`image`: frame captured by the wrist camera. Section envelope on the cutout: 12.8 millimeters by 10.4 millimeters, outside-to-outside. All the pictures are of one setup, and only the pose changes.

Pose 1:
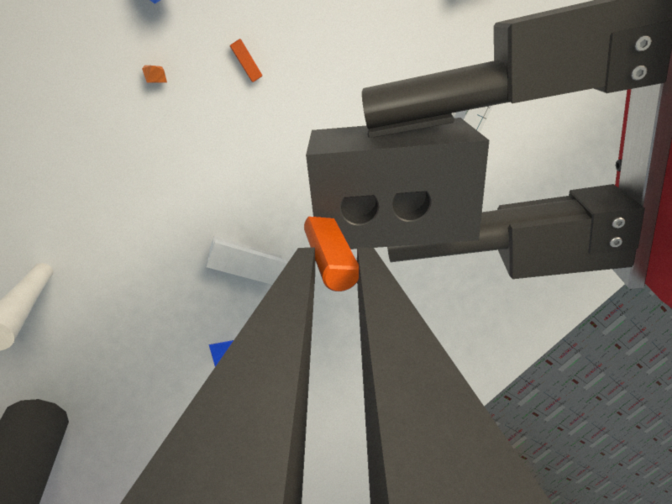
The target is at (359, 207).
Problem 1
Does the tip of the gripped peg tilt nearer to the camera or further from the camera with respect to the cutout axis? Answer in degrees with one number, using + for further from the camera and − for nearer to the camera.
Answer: -1
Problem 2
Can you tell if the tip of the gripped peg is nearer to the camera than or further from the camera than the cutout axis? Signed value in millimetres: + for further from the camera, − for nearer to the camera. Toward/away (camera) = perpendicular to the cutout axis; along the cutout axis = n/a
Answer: +5
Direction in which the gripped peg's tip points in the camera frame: [-0.23, -0.50, 0.83]

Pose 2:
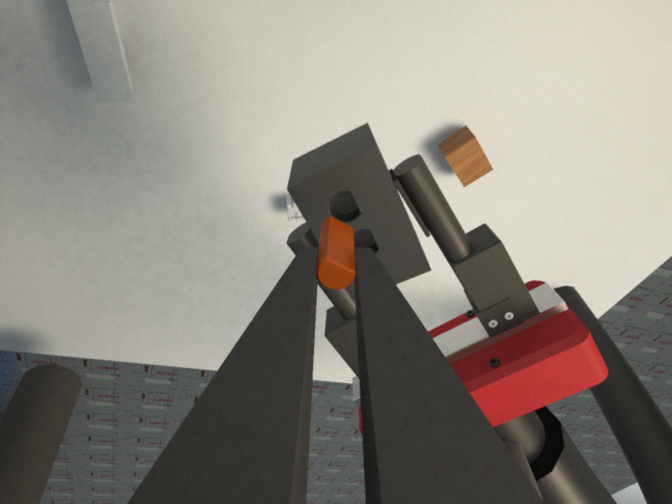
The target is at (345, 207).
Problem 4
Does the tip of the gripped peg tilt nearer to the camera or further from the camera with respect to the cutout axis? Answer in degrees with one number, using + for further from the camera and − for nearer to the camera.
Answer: +5
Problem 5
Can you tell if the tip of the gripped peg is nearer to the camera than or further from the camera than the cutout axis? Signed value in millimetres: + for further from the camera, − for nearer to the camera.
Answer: +1
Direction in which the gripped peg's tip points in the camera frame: [0.02, -0.44, 0.90]

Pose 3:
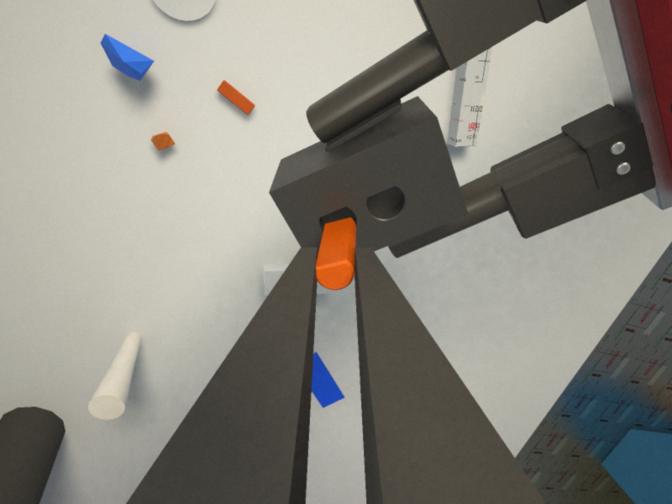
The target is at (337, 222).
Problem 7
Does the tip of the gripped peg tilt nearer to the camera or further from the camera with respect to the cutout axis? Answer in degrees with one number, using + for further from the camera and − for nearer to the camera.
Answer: +5
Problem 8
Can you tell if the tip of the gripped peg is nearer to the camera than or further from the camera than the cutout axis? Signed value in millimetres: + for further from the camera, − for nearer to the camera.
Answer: +2
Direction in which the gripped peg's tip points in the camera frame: [0.06, -0.45, 0.89]

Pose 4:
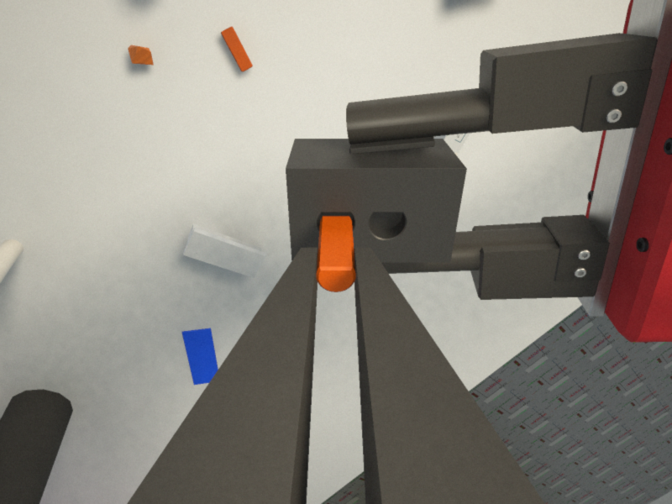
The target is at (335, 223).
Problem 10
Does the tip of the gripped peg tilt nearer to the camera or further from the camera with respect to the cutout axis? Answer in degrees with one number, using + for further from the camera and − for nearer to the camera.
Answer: 0
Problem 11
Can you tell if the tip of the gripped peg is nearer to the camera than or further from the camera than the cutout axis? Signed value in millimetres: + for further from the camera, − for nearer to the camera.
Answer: 0
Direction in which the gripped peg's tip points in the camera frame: [0.00, -0.52, 0.85]

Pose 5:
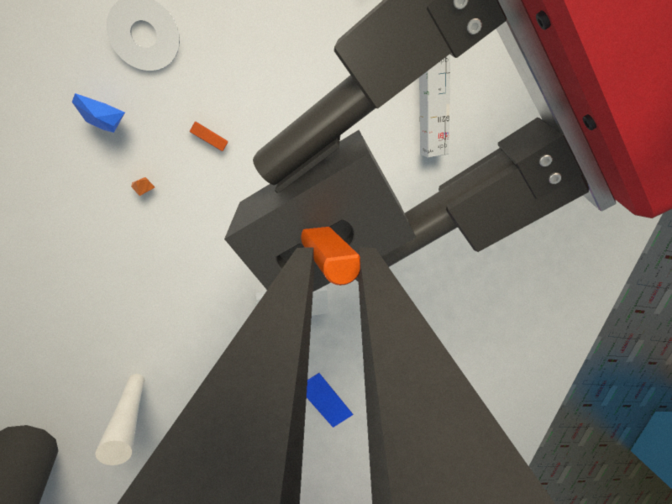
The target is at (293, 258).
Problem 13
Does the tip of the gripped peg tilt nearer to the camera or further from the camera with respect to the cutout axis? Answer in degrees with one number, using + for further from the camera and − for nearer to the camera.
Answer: +12
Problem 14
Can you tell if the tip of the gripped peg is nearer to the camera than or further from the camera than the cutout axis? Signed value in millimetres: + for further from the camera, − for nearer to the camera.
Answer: -11
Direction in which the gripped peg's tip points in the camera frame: [-0.28, -0.30, 0.91]
